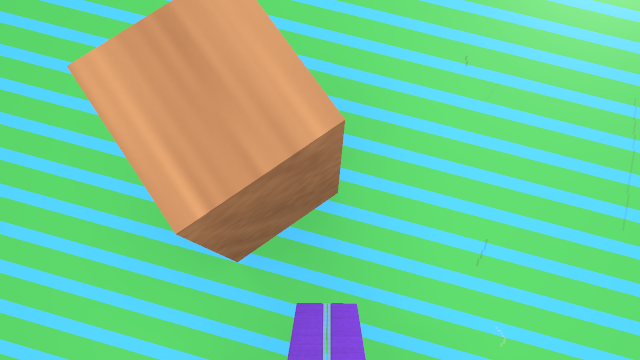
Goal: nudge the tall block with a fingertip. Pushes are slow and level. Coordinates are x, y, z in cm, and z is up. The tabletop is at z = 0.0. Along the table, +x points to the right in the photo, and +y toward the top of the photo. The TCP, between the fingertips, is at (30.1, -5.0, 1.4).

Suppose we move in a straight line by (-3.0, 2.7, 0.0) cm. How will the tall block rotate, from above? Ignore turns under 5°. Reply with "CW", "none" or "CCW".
CW

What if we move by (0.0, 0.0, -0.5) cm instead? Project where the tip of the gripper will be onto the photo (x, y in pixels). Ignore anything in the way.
(326, 319)
